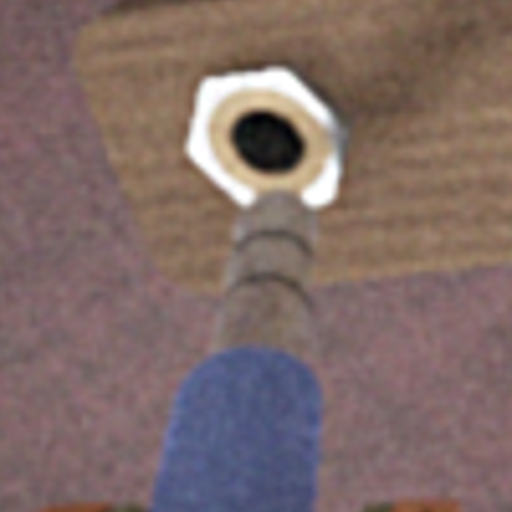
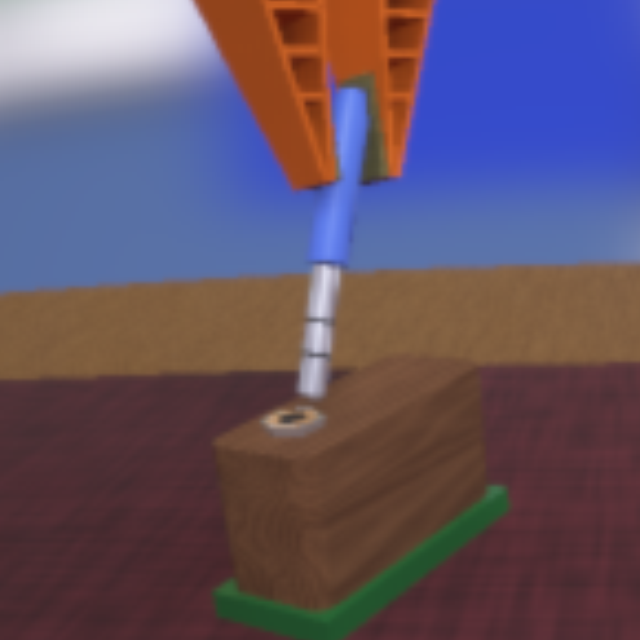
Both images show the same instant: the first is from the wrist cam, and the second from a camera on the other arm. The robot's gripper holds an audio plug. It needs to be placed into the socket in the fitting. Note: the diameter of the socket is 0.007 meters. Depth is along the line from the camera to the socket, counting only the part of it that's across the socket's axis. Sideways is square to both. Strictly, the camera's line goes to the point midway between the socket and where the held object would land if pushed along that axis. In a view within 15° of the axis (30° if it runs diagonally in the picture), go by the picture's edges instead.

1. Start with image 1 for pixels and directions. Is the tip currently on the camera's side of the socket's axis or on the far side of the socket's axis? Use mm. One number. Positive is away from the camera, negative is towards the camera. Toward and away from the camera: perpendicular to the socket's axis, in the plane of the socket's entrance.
1.8
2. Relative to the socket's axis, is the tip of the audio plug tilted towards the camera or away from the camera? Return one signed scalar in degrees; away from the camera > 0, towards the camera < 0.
17
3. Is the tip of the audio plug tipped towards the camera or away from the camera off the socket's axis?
away
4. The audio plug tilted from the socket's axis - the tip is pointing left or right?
left
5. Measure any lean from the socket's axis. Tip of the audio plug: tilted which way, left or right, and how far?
12° to the left
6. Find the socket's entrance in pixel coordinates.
(267, 142)
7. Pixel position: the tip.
(279, 216)
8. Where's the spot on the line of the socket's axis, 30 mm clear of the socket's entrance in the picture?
(82, 344)
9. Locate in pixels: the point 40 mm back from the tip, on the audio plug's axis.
(236, 493)
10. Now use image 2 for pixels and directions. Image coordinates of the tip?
(311, 398)
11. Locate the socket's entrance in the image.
(292, 418)
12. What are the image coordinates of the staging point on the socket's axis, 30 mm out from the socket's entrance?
(277, 286)
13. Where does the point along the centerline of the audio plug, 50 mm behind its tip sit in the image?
(339, 175)
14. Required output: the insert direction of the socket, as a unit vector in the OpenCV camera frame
[0.04, 0.94, 0.35]
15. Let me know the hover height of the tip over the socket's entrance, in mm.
4.7 mm
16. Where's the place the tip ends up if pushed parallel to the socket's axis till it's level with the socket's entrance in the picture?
(313, 418)
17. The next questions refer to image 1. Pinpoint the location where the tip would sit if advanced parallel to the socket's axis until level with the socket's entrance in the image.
(301, 189)
